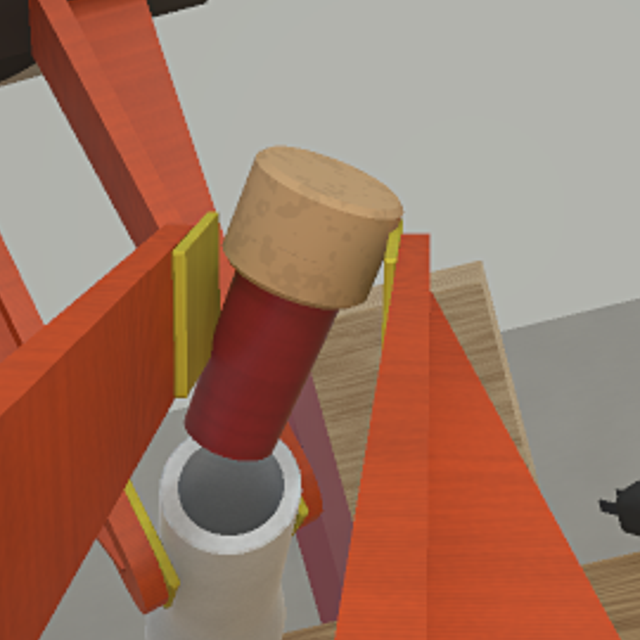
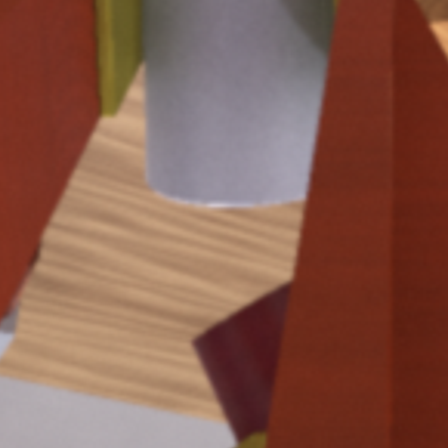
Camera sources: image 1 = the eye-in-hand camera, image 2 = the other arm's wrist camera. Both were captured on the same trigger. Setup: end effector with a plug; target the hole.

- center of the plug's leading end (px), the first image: (230,433)
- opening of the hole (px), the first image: (231,485)
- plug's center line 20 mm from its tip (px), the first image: (276,318)
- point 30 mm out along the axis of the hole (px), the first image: (242,395)
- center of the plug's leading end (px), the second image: (248,308)
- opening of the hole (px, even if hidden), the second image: (246,176)
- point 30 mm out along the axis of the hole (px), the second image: (251,436)
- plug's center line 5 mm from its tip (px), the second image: (269,349)
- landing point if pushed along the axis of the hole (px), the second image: (246,182)
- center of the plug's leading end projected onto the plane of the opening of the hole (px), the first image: (225,472)
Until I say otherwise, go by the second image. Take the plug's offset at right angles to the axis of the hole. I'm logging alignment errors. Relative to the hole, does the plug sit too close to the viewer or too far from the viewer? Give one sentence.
It sits too close to the viewer.
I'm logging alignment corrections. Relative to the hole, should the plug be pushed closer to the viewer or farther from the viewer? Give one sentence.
It should be pushed farther from the viewer.
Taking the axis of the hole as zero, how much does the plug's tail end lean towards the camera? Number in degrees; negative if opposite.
+24.9
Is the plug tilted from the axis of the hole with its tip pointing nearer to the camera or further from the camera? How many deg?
24.9 deg further
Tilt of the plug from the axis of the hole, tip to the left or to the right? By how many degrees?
26.8 deg left
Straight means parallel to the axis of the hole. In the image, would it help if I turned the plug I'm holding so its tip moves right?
Yes
